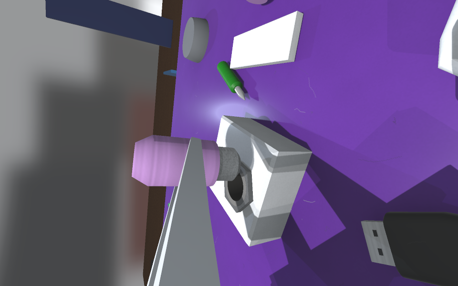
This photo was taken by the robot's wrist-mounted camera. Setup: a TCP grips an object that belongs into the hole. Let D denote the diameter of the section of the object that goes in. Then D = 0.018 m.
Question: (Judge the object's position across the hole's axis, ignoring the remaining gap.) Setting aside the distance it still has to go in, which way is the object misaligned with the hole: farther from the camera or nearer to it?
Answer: Nearer

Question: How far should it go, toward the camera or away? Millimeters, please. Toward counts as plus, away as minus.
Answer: -10.2 mm

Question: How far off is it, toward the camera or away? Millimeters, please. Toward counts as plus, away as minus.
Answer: +10.2 mm

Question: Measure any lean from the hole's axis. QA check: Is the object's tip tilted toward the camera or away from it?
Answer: The tip is tilted 4° toward the camera.

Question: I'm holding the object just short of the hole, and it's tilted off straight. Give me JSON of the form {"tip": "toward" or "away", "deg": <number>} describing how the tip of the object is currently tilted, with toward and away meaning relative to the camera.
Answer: {"tip": "toward", "deg": 4}

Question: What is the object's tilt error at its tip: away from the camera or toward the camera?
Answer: The tip is off by 4° toward the camera.

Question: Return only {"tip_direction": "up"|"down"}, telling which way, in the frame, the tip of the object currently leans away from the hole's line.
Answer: {"tip_direction": "down"}

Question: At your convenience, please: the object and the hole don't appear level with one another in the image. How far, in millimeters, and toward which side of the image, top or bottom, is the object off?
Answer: Toward the top, 11.7 mm

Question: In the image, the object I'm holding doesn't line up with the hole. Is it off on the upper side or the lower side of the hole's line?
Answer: upper
